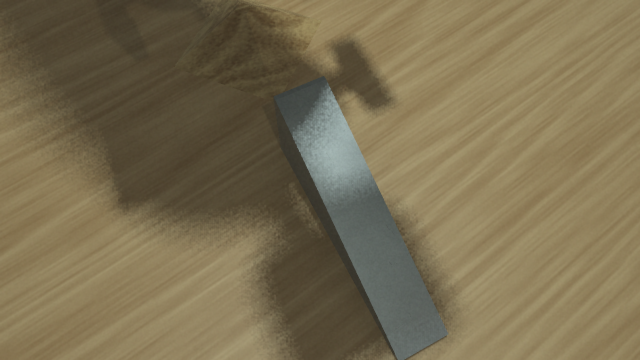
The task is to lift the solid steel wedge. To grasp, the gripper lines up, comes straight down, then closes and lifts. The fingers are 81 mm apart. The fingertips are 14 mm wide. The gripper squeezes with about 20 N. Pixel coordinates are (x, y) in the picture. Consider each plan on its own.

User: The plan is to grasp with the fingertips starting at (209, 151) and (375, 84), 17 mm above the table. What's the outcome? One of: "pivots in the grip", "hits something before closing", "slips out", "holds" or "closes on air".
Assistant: holds

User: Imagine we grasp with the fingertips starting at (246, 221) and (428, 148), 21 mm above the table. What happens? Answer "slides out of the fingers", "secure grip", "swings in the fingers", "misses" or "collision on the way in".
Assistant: secure grip

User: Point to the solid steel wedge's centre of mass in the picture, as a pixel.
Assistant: (340, 191)

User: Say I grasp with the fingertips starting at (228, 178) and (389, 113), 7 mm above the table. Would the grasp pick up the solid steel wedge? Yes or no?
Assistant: Yes

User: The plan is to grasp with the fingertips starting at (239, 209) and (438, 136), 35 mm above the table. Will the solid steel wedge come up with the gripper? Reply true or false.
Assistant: false

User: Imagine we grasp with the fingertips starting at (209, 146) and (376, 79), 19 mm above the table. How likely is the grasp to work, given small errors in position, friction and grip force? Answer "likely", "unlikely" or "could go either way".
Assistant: likely
